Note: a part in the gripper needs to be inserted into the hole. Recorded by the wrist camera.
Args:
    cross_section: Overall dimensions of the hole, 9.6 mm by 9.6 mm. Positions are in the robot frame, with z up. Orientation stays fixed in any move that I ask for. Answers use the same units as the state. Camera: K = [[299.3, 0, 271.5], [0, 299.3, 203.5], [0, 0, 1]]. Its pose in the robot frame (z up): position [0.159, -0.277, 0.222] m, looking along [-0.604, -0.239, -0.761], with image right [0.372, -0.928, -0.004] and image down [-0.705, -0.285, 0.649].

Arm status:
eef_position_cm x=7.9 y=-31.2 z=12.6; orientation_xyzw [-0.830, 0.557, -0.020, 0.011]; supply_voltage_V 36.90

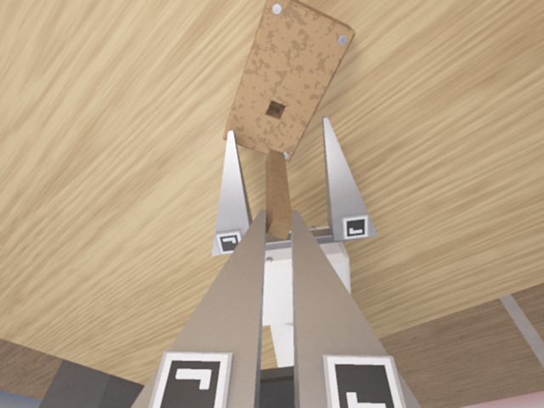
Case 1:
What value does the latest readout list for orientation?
[-0.830, 0.557, -0.020, 0.011]
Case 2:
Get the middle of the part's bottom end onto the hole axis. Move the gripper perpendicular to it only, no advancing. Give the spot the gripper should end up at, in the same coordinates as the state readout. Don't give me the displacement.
x=9.3 y=-30.7 z=12.6
